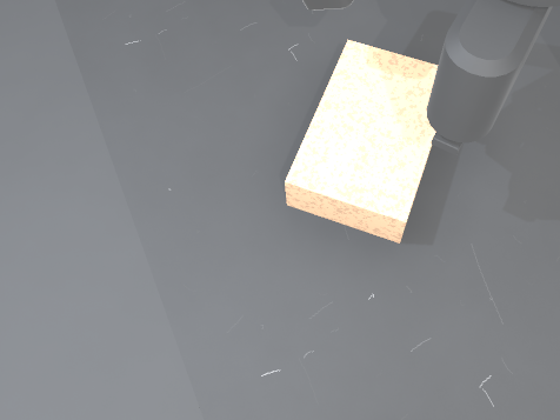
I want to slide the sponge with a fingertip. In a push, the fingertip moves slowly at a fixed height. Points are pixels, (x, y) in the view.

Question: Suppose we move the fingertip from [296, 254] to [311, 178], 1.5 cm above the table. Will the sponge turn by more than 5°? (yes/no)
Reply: yes
